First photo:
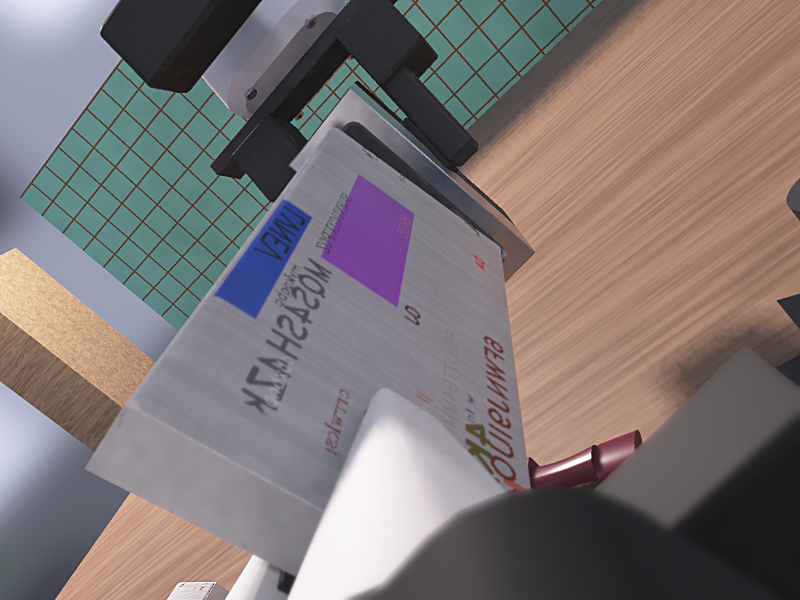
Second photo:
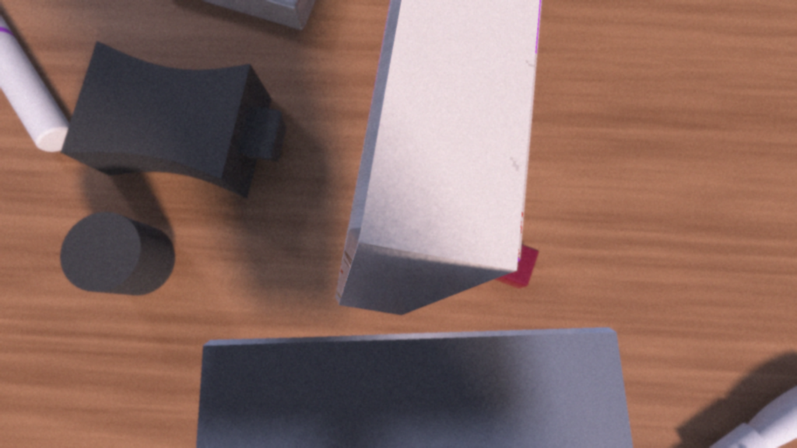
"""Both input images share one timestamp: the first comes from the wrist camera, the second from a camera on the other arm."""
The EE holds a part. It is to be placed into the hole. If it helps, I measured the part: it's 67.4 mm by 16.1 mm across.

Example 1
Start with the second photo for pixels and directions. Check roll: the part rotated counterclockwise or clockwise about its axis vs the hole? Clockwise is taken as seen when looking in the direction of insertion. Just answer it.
Counterclockwise

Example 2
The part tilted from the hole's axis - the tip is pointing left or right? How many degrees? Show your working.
Tip at (389, 295)
50 mm back along its center line: (431, 22)
If it were straight, that would be at (381, 16)
The difference has a component of 49.9 px right
At about 5.51 px/mm, that's 49.9 / 5.51 = 9.1 mm
Its tail end leans asin(9.1 / 50) = 10° that way, so its tip points left
Answer: Left, 10°

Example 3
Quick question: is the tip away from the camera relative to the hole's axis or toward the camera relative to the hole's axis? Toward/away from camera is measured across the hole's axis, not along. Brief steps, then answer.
The second photo: tip at (389, 295), hole at (389, 340)
The first photo: tip at (407, 206), hole at (416, 210)
Let g be the gap along the axis, d the offset away from the second photo's camera, and s the offset to the right in the second photo
s ≈ 0.2 mm
In the second photo it looks 6.8 mm out along the axis: 1.0 g - 0.01 d = 6.8
In the first photo it looks -1.7 mm out along the axis: 0.24 g + 0.8 d + 0.55 s = -1.7
Solving: g = 6.8 mm, d = -4.3 mm
Answer: Toward

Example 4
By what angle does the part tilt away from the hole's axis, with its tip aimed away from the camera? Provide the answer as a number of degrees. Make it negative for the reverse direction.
-1

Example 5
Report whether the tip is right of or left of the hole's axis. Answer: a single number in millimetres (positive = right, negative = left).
0.2
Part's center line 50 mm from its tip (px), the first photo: (391, 280)
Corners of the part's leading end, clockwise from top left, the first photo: (332, 126), (500, 249), (473, 278), (309, 162)
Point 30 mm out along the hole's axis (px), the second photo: (384, 164)
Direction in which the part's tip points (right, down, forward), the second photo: [-0.15, 0.95, -0.27]
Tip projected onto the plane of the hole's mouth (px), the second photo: (390, 340)
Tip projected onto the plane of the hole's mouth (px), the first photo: (406, 202)

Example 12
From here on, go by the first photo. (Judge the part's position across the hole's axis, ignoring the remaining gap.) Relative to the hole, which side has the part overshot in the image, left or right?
Left
